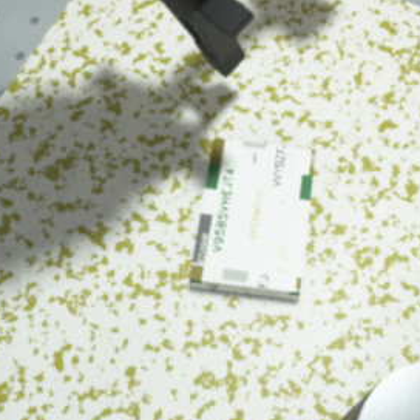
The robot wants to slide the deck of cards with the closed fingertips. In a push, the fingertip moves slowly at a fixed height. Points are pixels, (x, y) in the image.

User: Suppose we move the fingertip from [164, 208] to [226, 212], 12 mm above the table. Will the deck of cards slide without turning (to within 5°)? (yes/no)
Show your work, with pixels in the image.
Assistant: In the image, it goes mostly right.
The center of mass is at [255, 216].
The push's line passes through the center of mass.
Pushing right, through the center of mass, slides it with almost no turn.
Answer: yes
